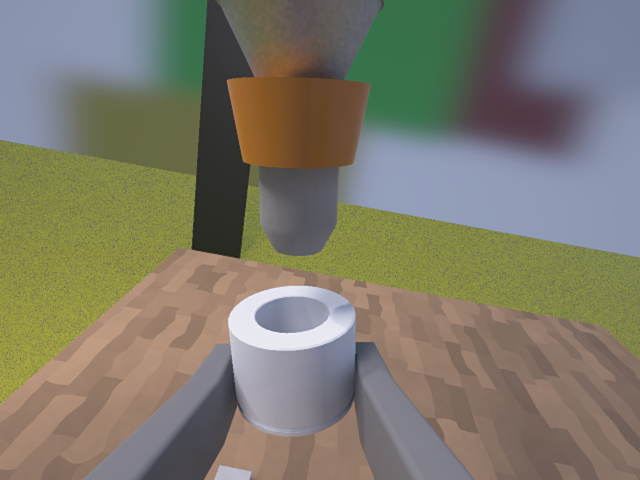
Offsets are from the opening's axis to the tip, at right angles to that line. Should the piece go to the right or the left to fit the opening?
It should go to the left.

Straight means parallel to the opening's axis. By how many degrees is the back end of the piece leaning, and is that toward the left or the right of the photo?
3°, toward the right.

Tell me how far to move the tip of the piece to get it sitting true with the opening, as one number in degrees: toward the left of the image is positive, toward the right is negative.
-3°
